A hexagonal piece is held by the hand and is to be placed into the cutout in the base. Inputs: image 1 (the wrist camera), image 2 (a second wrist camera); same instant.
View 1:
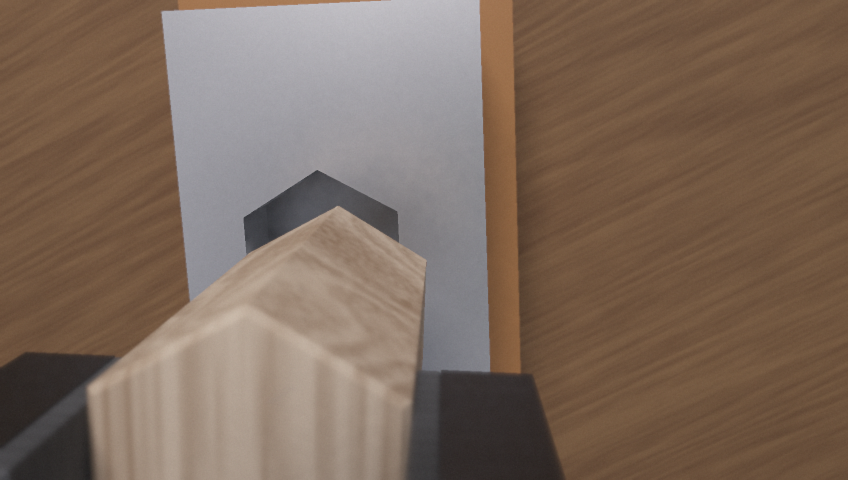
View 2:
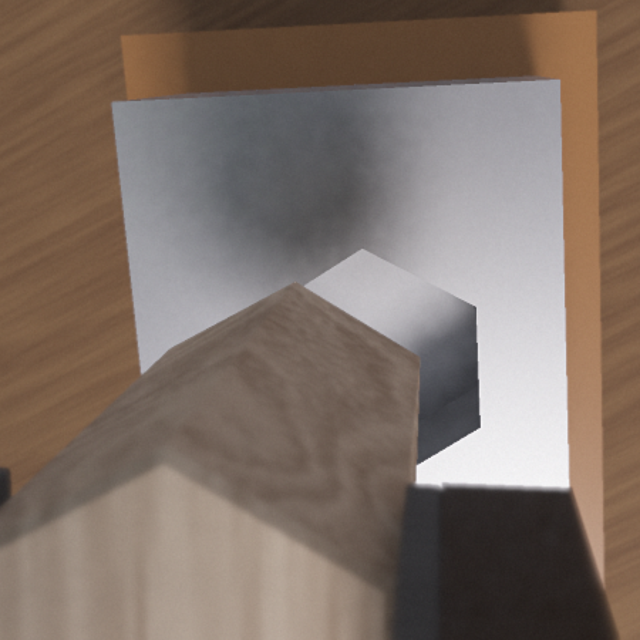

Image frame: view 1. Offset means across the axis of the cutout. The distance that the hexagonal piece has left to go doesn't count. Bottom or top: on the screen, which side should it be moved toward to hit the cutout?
top
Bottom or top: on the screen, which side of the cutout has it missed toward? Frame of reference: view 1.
bottom
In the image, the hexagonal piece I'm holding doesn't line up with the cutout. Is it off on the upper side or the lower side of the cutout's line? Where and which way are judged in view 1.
lower
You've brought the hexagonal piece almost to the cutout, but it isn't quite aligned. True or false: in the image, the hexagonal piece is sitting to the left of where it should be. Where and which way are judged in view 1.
False
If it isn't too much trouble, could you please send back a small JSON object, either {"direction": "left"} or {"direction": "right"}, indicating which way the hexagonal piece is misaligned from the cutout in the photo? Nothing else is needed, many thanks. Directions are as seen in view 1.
{"direction": "right"}
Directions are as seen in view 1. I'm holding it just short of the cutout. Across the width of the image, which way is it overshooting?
To the right.
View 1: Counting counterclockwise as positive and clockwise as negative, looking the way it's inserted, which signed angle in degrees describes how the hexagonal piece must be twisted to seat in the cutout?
5°
